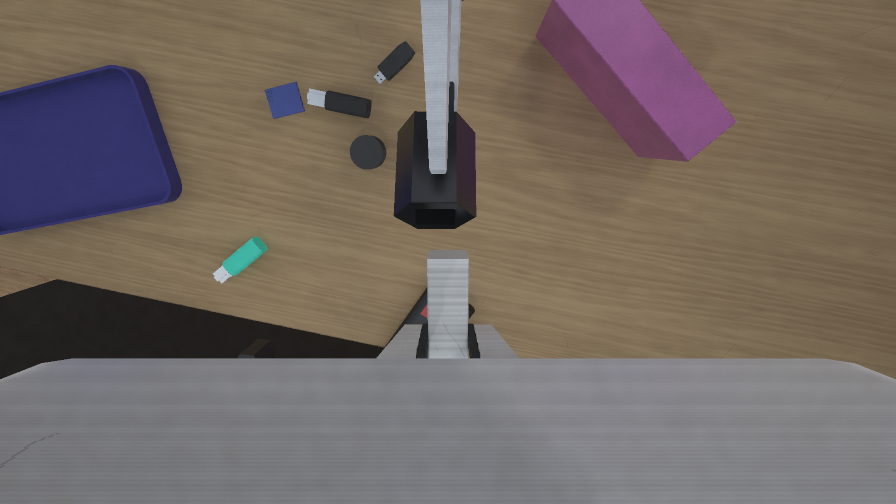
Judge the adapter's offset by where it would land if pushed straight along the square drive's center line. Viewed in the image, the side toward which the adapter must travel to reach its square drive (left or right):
Right
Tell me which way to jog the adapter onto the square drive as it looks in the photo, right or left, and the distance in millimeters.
Right, 4.0 millimeters
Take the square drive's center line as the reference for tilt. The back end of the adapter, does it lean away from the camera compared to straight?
Yes
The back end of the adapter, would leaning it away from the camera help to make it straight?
No
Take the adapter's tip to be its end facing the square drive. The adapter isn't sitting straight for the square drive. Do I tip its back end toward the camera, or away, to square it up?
Toward
